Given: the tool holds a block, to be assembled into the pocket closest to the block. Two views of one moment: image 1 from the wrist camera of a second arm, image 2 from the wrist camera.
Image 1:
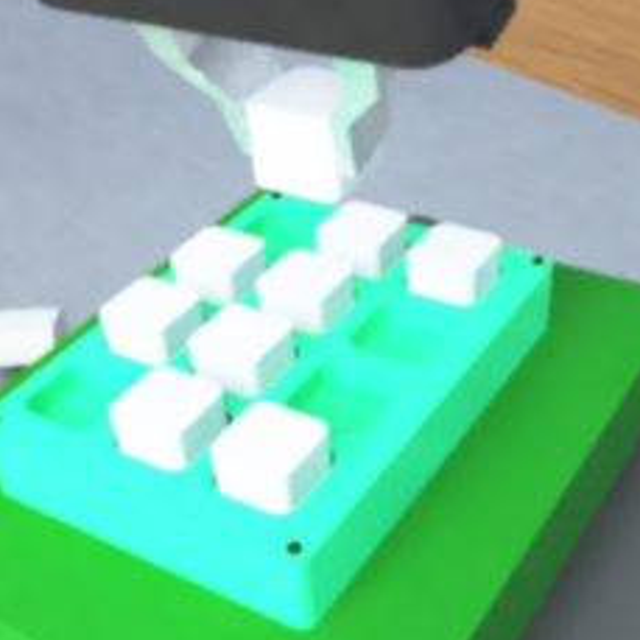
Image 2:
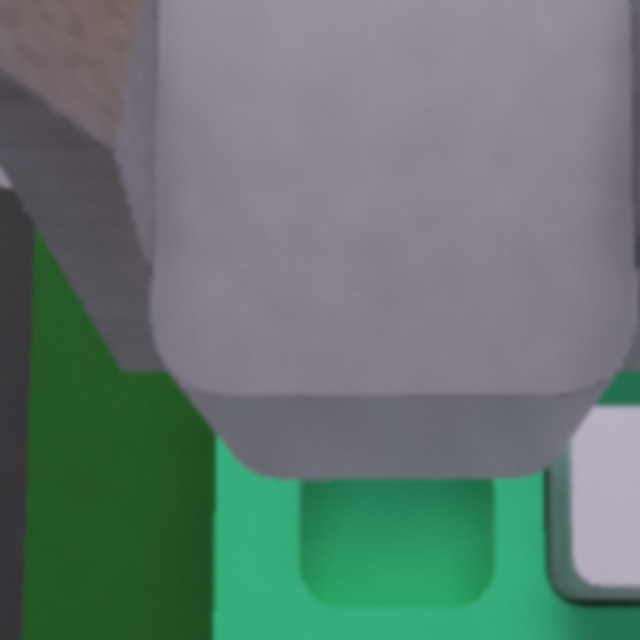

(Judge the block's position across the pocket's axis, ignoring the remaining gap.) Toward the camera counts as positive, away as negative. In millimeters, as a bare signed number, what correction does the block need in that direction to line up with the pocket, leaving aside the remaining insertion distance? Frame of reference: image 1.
-1.6

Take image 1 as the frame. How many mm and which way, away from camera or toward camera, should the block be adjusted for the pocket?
1.6 mm away from the camera.

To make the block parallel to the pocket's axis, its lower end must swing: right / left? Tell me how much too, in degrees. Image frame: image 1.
0°

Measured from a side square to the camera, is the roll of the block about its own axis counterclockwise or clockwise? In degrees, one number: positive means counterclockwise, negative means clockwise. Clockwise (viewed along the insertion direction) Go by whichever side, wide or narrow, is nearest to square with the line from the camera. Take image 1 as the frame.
-35
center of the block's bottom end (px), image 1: (320, 170)
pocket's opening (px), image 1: (342, 395)
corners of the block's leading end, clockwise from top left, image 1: (250, 182), (305, 140), (388, 159), (335, 203)
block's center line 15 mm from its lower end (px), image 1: (315, 120)
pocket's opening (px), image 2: (397, 509)
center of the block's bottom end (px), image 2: (396, 309)
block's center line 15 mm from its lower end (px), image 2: (394, 222)
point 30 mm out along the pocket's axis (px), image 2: (397, 471)
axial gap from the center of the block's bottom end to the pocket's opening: 83.7 mm
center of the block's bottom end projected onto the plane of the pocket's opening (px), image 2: (395, 499)
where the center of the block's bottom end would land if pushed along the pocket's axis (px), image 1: (340, 398)

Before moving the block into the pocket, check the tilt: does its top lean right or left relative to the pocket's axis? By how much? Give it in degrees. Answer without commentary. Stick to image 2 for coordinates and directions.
1° left

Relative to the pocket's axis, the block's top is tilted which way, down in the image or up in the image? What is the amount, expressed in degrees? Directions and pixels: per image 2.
0°
